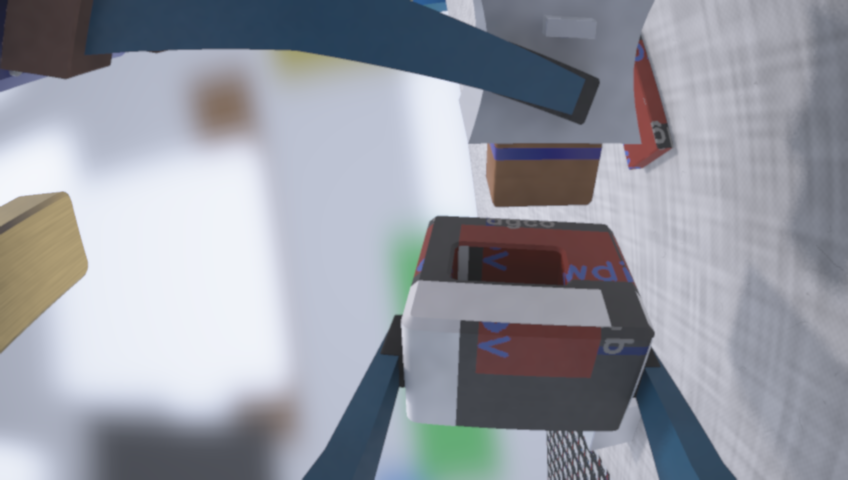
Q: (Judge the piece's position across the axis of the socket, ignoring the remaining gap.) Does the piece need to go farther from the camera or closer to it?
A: Closer to the camera, by 10.0 mm.
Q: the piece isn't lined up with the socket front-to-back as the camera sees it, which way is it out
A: back, away from the camera
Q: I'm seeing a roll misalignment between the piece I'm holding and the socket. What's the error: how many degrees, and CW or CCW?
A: 8° CCW
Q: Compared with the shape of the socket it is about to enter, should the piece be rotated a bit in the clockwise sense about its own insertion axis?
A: Yes
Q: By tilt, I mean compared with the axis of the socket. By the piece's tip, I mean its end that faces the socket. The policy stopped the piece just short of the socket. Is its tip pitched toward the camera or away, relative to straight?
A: Its tip is pitched away from the camera.
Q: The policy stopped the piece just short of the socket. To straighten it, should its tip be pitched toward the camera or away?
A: Its tip should be pitched toward the camera.
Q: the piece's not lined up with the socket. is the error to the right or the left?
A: to the right
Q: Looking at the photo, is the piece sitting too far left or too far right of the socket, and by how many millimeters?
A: Too far right, 5.7 mm
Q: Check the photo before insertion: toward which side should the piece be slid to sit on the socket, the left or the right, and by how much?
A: The left, 5.7 mm
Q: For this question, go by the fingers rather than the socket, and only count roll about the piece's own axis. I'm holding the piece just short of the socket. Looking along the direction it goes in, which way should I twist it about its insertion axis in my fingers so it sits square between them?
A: Counterclockwise
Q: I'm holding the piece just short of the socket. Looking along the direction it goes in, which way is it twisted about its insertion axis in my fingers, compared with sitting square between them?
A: Clockwise
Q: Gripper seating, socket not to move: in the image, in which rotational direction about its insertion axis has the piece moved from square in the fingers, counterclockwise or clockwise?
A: Clockwise
